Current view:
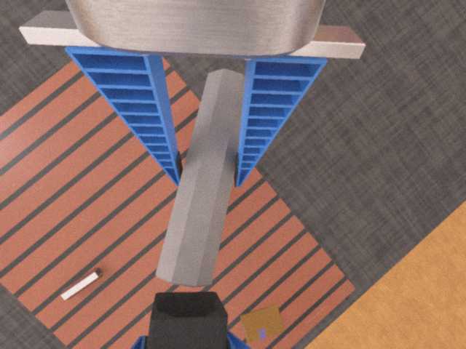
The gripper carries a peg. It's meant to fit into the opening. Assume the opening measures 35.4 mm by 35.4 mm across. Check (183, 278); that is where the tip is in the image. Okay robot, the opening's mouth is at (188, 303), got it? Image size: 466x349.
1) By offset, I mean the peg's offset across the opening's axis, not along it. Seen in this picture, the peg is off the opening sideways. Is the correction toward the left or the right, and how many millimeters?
Toward the right, 5 mm
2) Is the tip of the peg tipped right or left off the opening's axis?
Left
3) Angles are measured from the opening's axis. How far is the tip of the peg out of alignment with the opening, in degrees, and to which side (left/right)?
8 degrees, left
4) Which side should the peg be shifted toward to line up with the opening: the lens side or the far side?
the lens side
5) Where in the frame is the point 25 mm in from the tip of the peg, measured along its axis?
(192, 239)
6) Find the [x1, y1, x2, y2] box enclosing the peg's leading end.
[157, 270, 208, 287]
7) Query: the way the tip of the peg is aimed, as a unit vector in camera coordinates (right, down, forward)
[-0.20, 0.96, -0.21]
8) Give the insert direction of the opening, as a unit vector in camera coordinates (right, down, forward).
[-0.07, 0.98, -0.18]
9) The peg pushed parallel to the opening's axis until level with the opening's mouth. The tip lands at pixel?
(181, 297)
